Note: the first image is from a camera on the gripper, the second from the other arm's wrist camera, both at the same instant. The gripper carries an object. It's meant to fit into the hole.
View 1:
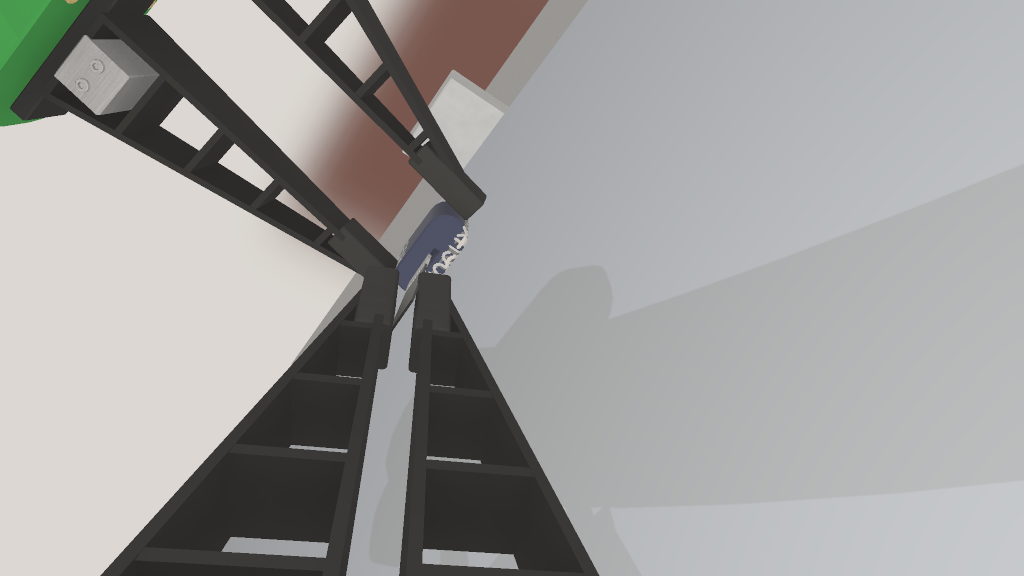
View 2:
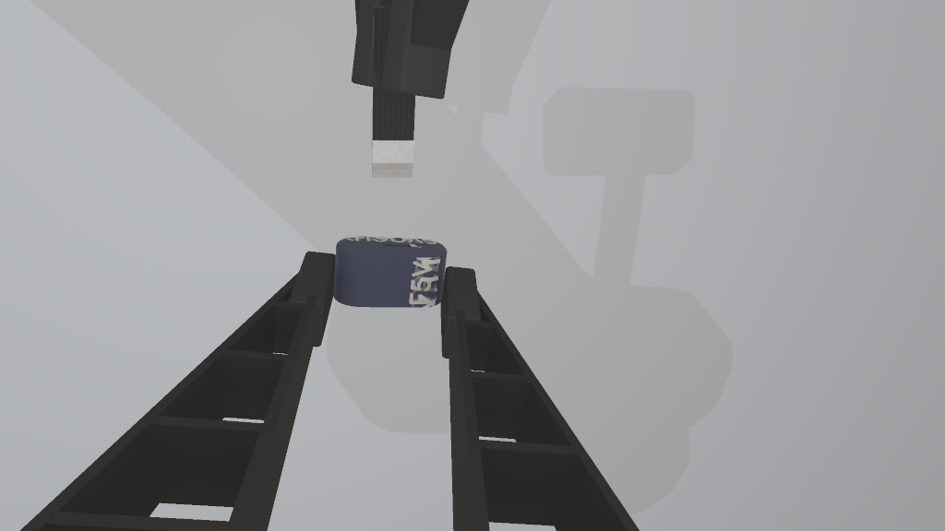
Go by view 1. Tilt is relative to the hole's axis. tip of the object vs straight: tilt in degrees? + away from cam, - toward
+6°
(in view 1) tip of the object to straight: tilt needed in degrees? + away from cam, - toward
-6°
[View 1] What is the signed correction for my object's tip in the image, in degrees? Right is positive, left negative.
-3°
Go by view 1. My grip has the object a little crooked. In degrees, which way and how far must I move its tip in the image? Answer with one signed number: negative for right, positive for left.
3°
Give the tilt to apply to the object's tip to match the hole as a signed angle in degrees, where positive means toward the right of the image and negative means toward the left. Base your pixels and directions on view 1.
-3°
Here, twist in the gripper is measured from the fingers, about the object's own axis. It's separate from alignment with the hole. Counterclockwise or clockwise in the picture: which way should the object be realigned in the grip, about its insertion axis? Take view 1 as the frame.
counterclockwise
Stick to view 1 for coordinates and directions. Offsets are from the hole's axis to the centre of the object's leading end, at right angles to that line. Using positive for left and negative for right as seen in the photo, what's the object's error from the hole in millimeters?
+1.7 mm
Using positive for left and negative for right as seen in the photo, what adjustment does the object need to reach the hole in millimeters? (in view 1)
-1.7 mm
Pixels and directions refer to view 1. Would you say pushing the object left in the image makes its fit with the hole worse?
Yes
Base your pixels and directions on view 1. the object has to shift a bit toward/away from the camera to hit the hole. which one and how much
away, 6.3 mm
